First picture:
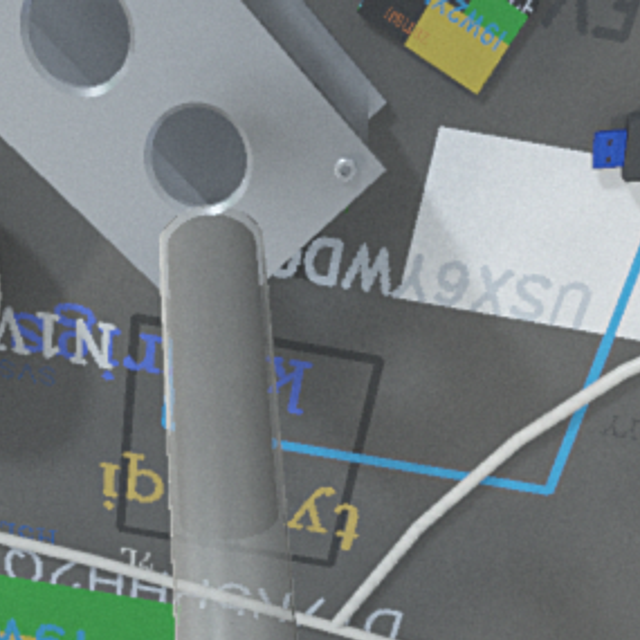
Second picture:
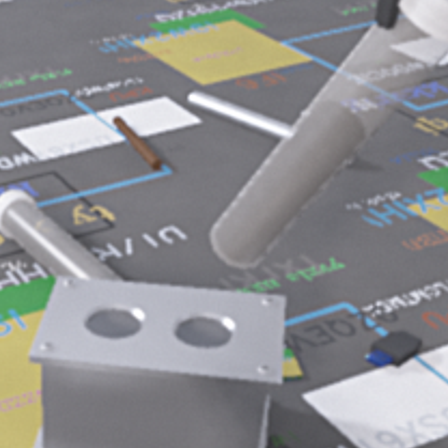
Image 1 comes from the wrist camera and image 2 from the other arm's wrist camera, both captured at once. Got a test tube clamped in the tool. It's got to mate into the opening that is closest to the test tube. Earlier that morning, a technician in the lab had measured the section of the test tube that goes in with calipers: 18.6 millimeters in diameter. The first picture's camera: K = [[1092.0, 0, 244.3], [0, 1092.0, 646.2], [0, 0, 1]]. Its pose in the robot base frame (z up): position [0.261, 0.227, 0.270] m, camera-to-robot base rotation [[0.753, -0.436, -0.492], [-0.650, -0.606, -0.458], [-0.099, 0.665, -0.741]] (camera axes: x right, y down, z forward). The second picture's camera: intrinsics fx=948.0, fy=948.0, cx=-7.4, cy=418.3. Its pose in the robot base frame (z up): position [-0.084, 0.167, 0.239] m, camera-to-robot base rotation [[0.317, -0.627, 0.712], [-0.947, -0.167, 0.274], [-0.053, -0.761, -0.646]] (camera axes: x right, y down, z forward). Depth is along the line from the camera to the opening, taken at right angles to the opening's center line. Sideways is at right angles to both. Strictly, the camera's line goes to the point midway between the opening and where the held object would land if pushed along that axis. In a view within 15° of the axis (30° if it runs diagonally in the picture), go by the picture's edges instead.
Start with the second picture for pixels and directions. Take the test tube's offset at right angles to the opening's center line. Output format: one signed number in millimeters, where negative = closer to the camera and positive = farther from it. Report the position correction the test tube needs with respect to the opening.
-2.4

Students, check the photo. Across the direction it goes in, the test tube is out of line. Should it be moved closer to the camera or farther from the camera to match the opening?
Closer

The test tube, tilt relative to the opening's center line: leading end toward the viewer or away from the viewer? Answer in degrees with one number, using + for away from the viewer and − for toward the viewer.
+14

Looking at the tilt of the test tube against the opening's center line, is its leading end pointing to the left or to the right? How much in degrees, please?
left, 25°

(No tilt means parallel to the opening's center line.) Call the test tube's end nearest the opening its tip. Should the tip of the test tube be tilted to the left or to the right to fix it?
The tip should be tilted to the right.

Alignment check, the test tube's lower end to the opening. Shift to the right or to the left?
left

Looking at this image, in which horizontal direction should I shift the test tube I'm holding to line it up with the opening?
To the left.

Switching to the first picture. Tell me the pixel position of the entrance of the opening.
[198, 161]

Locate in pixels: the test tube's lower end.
[211, 239]

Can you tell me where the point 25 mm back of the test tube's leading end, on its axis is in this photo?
[218, 358]

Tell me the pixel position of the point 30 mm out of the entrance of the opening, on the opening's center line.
[175, 218]

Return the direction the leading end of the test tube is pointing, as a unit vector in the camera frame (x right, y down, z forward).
[-0.06, -0.93, 0.35]

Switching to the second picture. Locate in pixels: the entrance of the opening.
[203, 329]

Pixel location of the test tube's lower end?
[234, 247]

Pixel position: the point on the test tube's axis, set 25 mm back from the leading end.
[278, 195]

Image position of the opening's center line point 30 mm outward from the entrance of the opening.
[212, 253]

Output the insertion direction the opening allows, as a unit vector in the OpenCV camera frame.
[0.05, 0.76, 0.65]

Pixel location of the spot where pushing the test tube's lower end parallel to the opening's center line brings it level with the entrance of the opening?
[224, 327]

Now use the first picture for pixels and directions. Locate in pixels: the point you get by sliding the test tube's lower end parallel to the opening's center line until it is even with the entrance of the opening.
[230, 177]
